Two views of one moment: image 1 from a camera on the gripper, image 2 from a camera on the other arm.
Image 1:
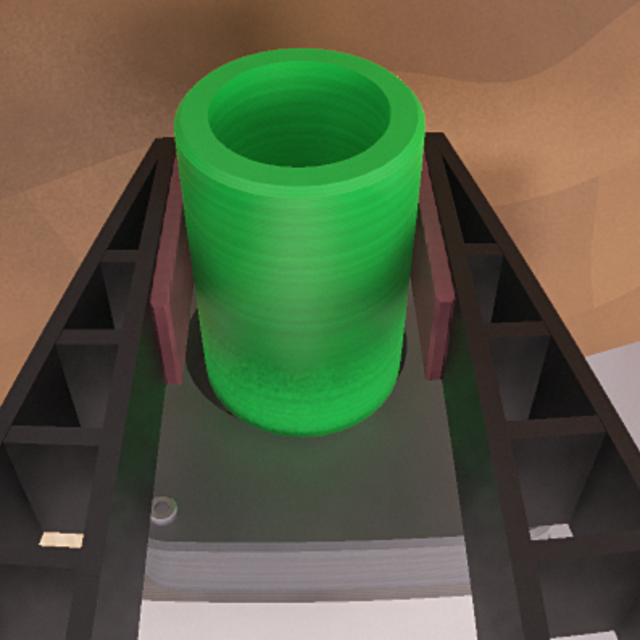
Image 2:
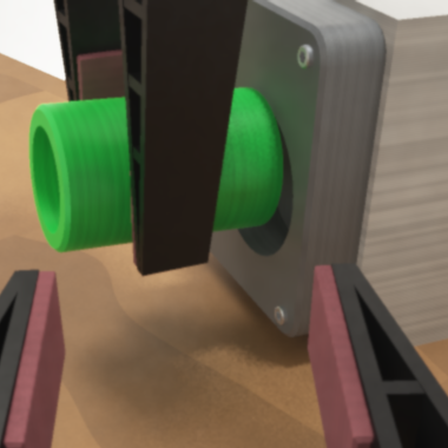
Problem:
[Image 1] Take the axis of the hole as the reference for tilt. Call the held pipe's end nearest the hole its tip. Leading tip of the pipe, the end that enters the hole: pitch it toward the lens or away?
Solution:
Toward the lens
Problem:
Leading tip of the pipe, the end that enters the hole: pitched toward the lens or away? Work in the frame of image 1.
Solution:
Away
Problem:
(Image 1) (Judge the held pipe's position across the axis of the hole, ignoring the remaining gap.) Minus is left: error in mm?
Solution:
1.1 mm
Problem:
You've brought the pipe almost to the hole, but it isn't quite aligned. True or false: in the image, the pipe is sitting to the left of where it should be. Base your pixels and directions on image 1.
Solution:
False
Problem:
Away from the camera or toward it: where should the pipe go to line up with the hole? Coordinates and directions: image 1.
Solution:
Away from it
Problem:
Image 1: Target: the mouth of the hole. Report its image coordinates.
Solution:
(295, 339)
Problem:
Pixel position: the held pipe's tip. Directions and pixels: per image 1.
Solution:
(302, 356)
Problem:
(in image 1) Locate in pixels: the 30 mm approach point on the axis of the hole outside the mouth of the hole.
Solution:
(291, 190)
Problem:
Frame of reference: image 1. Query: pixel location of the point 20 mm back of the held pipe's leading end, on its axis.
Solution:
(301, 265)
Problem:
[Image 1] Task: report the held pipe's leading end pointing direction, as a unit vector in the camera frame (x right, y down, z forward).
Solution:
[0.03, 0.75, 0.66]
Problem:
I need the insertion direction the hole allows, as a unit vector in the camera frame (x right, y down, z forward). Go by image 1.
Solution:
[0.03, 0.77, 0.63]
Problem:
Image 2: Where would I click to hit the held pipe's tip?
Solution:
(250, 157)
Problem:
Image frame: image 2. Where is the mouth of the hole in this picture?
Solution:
(254, 177)
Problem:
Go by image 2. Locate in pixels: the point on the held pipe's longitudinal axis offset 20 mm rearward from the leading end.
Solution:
(166, 167)
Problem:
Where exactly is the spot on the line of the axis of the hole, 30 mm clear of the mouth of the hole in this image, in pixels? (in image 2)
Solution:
(126, 197)
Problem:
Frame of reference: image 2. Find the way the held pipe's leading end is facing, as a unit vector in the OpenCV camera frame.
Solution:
[0.93, -0.16, 0.33]
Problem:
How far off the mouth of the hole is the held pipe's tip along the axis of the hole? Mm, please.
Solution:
0.7 mm
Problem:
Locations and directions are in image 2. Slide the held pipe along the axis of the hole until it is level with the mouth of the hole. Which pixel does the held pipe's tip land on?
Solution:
(253, 157)
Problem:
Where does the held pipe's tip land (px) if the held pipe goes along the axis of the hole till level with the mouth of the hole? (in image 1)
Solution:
(303, 359)
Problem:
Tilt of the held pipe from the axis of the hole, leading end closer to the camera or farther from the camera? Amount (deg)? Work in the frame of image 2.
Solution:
1 degree farther
